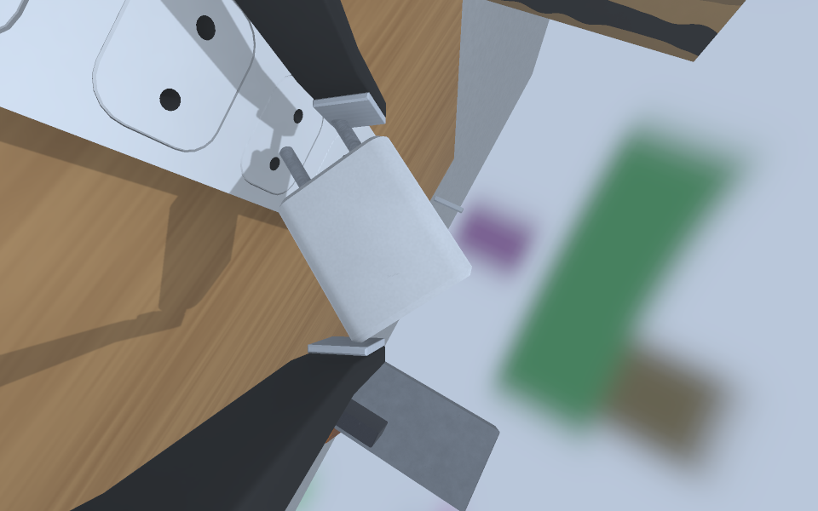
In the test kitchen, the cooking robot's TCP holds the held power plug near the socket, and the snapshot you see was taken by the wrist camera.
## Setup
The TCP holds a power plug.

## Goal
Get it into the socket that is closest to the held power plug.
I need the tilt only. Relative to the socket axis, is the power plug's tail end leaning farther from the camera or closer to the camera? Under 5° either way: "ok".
ok

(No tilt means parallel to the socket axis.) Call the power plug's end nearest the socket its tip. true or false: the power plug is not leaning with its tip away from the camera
false

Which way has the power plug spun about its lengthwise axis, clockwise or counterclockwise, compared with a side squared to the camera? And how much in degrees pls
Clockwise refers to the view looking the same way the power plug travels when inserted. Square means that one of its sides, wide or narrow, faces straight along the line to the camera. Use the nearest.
11.1° counterclockwise

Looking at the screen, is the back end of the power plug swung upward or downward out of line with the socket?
downward

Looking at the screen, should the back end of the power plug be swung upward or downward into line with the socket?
upward

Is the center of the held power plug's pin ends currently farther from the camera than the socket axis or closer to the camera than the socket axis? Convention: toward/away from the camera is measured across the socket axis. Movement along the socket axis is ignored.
closer

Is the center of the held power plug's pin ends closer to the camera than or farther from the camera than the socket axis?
closer
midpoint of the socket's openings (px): (286, 140)
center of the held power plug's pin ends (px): (309, 132)
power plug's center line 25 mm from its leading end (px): (349, 198)
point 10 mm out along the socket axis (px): (309, 150)
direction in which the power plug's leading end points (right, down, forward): [-0.52, -0.84, 0.14]
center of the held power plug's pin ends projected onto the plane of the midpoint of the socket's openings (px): (266, 113)
